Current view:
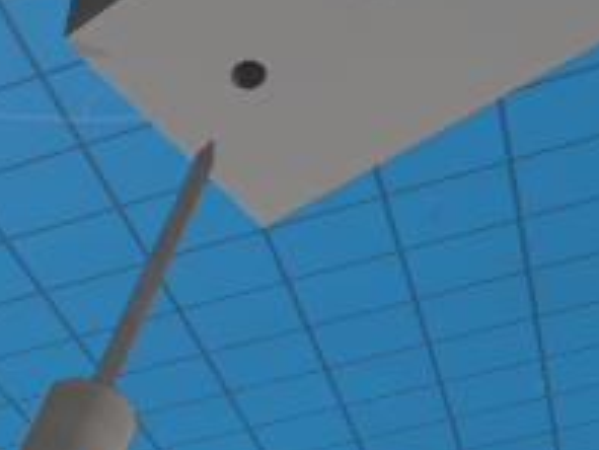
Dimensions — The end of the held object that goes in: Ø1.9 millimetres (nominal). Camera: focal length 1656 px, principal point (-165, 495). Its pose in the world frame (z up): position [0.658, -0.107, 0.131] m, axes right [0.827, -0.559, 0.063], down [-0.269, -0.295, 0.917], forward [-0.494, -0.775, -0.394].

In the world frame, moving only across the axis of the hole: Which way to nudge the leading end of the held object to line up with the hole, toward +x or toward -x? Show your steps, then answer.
Move to the right ≈ 2.6 mm, along [0.88, -0.41, 0.24]
Move away from the viewer ≈ 0.1 mm, along [-0.47, -0.85, 0.26]
x: 2.6 × 0.88 + 0.1 × -0.47 = 2.2 mm
Answer: +x
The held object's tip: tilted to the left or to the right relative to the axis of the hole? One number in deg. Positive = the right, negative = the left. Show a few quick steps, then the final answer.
Tip at (213, 141)
30 mm back along its center line: (113, 357)
If it were straight, that would be at (186, 381)
The difference has a component of 74.0 px to the left
At about 12.29 px/mm, that's 74.0 / 12.29 = 6.0 mm
Its tail end leans asin(6.0 / 30) = 12° that way, so its tip points to the right
Answer: +12
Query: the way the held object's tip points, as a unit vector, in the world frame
[0.25, -0.45, -0.86]
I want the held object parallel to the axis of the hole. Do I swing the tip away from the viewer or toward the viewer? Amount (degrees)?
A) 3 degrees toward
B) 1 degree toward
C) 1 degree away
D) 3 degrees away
A
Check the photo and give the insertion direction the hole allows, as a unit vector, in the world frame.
[0.10, -0.34, -0.94]
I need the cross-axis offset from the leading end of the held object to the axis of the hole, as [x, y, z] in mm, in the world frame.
[2.2, -1.2, 0.7]
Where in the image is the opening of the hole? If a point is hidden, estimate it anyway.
(248, 75)
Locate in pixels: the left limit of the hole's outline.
(230, 74)
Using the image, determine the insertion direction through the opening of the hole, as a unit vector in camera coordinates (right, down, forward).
[0.21, -0.79, 0.58]
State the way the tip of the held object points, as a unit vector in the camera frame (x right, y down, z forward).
[0.40, -0.72, 0.57]
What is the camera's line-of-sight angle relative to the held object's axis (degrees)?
39
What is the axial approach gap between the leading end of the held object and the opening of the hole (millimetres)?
10.0
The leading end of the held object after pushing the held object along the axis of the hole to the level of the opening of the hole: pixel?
(221, 72)
